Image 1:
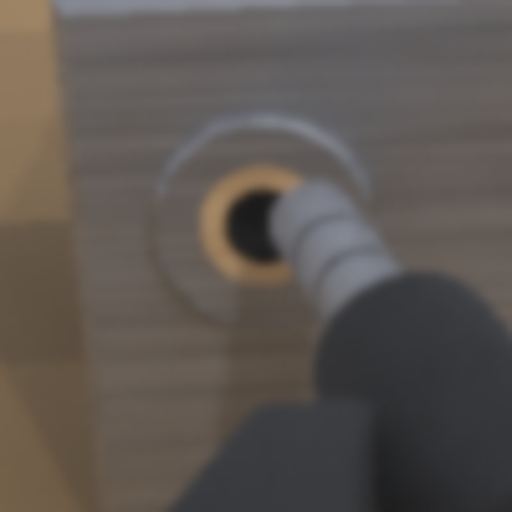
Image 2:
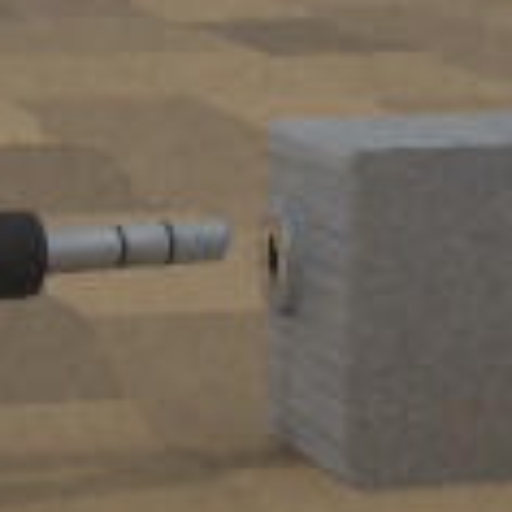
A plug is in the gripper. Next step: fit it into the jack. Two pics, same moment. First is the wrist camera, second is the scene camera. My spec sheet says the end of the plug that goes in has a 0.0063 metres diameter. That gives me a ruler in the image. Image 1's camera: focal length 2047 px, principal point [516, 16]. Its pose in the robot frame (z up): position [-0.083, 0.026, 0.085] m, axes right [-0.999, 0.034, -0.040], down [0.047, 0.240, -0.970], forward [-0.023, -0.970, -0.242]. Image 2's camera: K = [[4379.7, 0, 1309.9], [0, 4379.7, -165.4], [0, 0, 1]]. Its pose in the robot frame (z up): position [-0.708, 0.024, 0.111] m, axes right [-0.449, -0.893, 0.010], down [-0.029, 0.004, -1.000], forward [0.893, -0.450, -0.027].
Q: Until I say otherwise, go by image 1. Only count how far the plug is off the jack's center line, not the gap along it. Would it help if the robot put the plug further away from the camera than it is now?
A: Yes
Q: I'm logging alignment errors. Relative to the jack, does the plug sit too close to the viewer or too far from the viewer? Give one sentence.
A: It sits too close to the viewer.
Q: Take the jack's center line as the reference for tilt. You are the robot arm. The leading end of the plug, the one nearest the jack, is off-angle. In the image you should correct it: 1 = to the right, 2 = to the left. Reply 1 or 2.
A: 1
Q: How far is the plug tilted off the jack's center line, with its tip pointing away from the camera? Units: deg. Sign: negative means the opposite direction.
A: 5
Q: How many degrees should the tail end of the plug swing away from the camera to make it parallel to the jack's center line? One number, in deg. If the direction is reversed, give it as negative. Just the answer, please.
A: 5
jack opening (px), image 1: [263, 226]
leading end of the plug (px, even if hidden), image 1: [309, 218]
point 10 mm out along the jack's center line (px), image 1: [252, 271]
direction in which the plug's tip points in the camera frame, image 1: [-0.30, -0.21, 0.93]
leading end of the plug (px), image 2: [221, 239]
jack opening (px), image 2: [272, 256]
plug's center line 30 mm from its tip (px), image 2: [28, 253]
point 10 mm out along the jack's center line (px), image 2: [203, 260]
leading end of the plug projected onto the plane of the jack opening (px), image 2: [279, 236]
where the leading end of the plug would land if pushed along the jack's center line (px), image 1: [316, 182]
